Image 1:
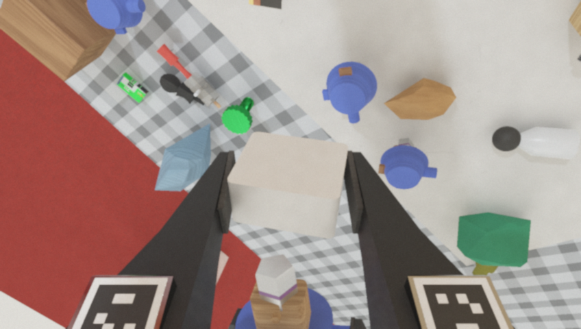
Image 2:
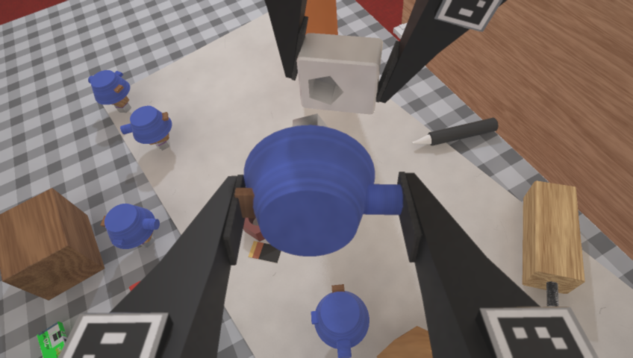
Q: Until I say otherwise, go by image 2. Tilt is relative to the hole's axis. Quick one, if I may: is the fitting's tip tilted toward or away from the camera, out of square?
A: Away
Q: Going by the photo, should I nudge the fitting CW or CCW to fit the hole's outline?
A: Nudge it 3° CCW.
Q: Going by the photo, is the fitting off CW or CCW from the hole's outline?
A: It's off 3° CW.
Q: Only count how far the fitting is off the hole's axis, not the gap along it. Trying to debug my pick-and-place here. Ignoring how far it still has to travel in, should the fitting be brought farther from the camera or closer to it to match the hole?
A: Farther
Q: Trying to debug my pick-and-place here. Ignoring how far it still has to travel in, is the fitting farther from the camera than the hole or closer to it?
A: Closer
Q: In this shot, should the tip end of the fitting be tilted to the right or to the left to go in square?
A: It should be tilted to the right.
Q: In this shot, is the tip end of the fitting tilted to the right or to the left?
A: It's tilted to the left.
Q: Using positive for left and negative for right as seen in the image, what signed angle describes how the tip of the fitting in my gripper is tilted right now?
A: 8°
